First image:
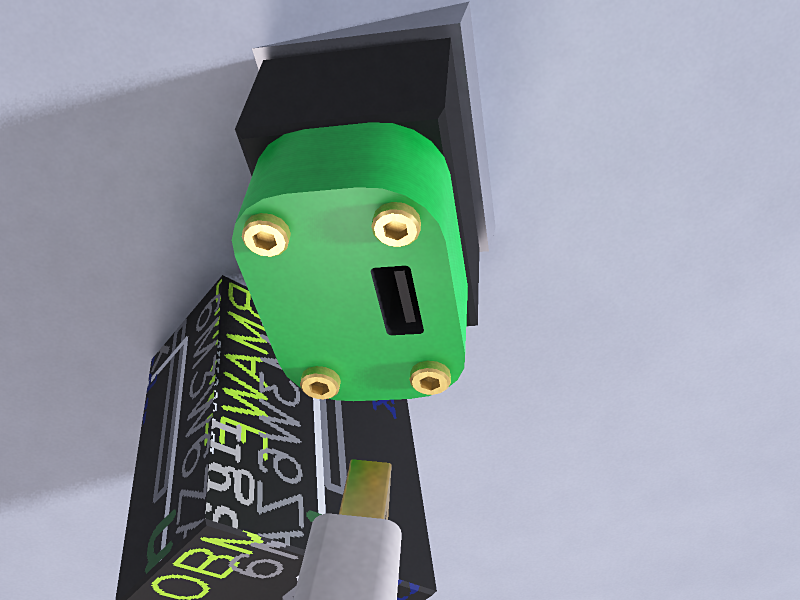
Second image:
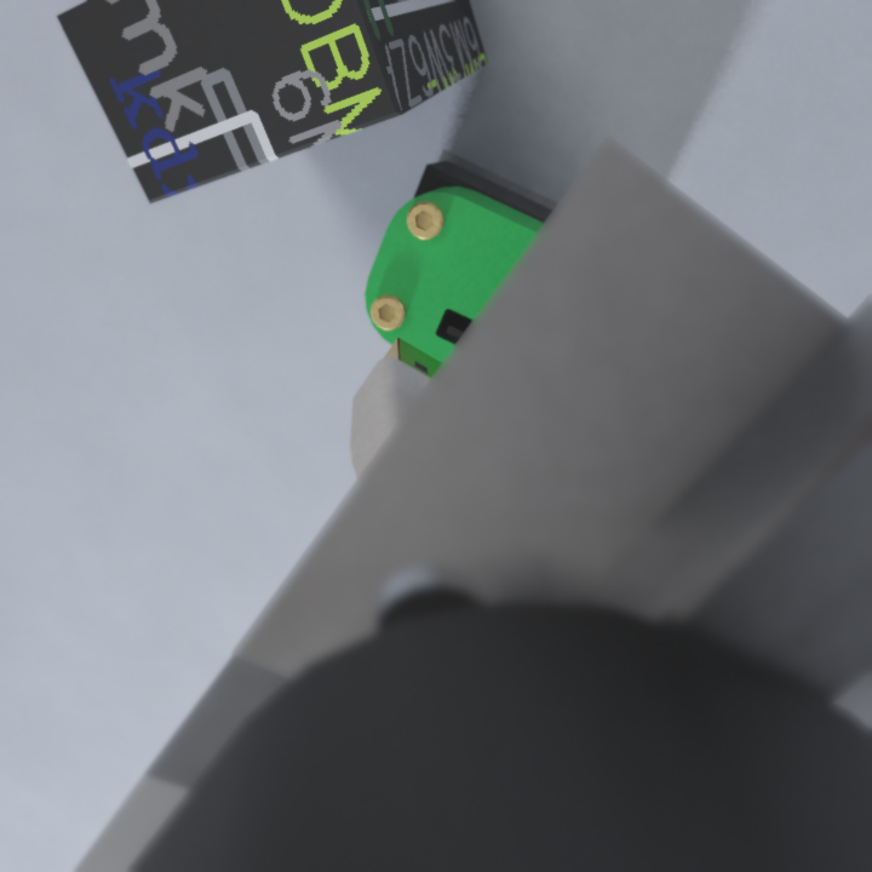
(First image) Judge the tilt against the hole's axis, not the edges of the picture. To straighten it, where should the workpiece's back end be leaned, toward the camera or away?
It should be leaned away from the camera.
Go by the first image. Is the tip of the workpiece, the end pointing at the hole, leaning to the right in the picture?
Yes
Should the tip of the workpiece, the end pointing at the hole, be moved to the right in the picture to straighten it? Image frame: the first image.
No
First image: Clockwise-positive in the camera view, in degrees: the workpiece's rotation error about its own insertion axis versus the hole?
11°
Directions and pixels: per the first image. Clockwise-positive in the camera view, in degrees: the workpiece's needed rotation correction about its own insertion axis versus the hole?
-11°
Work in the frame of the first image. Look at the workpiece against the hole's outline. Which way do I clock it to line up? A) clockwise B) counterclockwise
B
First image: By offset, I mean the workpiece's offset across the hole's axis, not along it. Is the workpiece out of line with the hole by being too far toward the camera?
No
